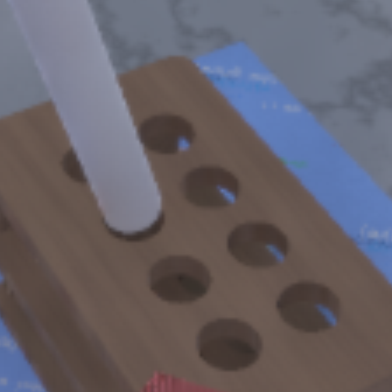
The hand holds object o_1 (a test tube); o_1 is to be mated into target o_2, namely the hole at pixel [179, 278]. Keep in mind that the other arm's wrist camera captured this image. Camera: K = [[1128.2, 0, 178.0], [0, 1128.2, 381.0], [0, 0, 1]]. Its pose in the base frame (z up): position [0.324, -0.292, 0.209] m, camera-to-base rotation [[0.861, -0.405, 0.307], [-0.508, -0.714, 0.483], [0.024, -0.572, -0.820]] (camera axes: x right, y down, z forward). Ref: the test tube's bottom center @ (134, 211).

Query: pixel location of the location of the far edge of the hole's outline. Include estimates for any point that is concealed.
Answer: (179, 254)
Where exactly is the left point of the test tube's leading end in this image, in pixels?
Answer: (108, 215)
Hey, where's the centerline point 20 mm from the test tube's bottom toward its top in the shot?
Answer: (101, 132)
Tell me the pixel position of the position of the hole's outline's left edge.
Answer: (147, 278)
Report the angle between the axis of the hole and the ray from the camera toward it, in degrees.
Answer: 40°
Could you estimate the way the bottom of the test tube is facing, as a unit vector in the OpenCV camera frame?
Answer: [0.23, 0.53, 0.82]
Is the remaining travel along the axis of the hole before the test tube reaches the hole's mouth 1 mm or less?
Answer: No
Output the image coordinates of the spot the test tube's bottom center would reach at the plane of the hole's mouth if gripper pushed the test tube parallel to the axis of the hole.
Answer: (134, 238)
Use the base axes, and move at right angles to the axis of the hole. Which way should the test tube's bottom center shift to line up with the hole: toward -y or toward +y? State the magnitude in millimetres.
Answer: -y, 12 mm
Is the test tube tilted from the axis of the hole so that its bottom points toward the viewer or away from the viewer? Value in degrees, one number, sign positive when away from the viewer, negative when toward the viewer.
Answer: 2
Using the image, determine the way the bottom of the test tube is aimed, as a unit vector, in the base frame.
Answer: [0.24, -0.10, -0.97]
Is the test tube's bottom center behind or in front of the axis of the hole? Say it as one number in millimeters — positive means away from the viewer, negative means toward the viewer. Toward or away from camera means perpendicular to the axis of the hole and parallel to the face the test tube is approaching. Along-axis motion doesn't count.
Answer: 10
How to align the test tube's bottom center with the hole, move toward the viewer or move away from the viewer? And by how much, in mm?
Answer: Toward, 10 mm
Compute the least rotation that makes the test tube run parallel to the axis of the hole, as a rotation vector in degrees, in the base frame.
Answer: [6, 14, 0]
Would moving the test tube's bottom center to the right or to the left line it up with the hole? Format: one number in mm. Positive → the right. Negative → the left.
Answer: 8
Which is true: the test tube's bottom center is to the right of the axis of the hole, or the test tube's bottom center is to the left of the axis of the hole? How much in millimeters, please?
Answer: Left, 8 mm
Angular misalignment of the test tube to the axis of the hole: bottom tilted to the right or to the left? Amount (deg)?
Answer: Right, 15°
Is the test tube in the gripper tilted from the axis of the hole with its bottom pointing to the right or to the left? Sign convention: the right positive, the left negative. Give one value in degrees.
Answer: 15
